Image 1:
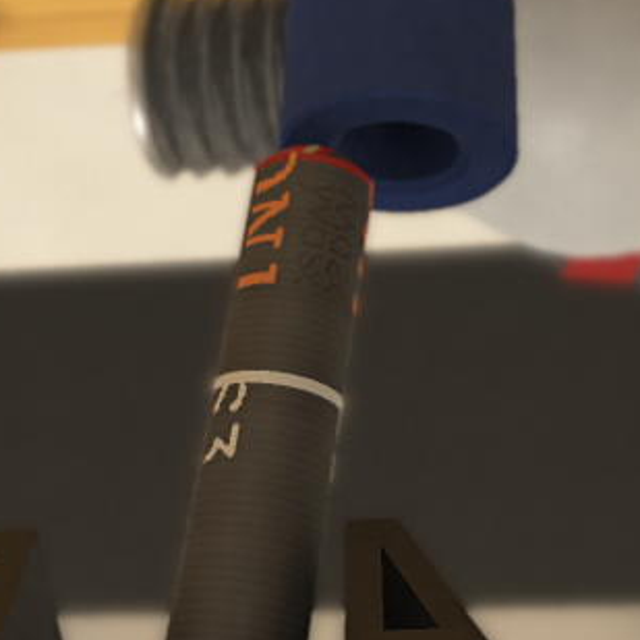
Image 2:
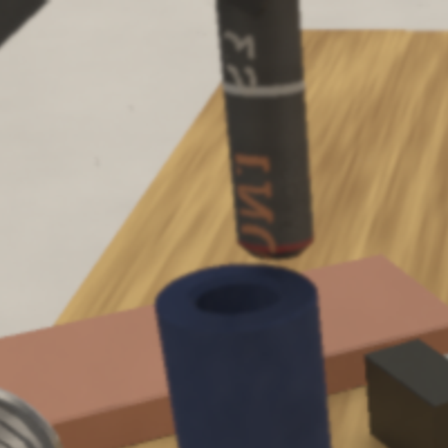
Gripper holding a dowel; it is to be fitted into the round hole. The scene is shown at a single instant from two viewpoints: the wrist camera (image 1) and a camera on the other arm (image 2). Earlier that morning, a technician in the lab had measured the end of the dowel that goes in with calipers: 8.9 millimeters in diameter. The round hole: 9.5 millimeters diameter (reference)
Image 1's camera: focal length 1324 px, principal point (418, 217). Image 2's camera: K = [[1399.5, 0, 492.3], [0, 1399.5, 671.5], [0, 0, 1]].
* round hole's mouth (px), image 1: (398, 159)
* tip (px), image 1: (316, 167)
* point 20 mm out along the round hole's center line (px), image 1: (393, 405)
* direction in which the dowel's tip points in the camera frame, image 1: [0.11, -0.88, 0.47]
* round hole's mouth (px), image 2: (236, 293)
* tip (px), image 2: (276, 252)
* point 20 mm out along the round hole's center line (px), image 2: (213, 113)
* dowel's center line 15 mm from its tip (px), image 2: (266, 116)
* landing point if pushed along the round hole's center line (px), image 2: (279, 274)
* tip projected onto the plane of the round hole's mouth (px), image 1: (318, 136)

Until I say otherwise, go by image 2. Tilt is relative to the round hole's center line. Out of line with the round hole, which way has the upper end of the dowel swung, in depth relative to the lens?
Away from the lens

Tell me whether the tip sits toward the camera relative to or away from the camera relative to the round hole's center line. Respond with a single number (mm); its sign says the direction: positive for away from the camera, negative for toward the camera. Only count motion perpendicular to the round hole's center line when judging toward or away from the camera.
4.5
